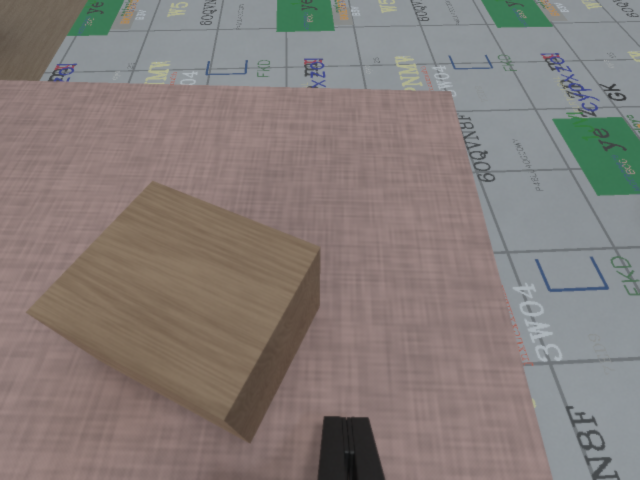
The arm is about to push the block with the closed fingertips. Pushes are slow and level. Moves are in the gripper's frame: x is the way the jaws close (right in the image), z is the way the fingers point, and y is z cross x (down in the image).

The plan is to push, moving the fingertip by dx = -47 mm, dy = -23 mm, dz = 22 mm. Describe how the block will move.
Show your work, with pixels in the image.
The push goes from [345, 430] to [231, 342].
In the image, it goes mostly left.
The center of mass is at [200, 309]. Projected to the push's height, it's at [207, 321].
The push's line passes through the center of mass.
Pushing left, through the center of mass, slides it with almost no turn.
Answer: It slides along with almost no turn.

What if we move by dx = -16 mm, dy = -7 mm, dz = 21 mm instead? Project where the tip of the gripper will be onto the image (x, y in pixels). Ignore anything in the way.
[306, 382]

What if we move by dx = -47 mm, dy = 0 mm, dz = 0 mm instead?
[218, 426]
